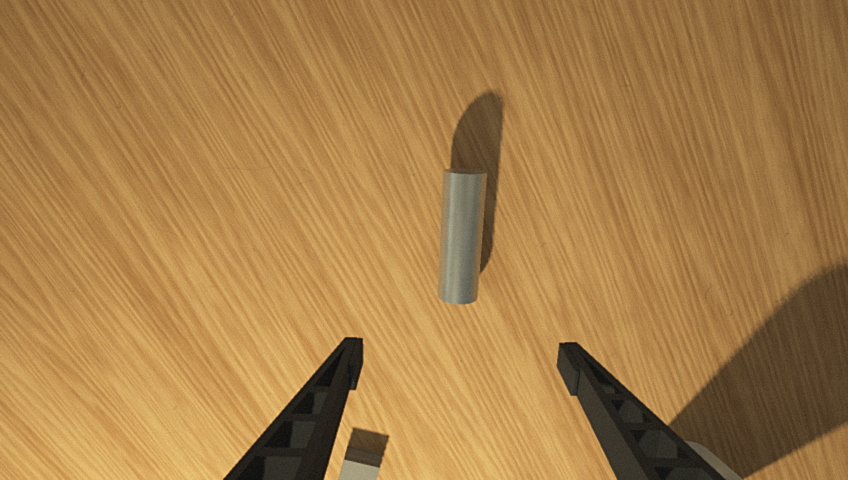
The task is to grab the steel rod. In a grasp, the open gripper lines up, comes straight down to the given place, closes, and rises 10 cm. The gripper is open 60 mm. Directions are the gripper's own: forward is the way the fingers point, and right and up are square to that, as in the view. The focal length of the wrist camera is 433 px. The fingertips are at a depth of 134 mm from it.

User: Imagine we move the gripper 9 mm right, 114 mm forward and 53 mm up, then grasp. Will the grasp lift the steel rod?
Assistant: No.

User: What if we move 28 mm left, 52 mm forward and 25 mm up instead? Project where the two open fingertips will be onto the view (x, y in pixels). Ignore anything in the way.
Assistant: (313, 226) and (459, 229)

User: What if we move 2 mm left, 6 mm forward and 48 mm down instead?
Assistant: (365, 460) and (533, 465)

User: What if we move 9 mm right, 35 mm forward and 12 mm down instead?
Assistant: (401, 329) and (553, 333)

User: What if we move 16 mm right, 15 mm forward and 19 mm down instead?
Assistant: (417, 375) and (586, 380)

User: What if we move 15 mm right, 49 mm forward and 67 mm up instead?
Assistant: (419, 124) and (580, 127)
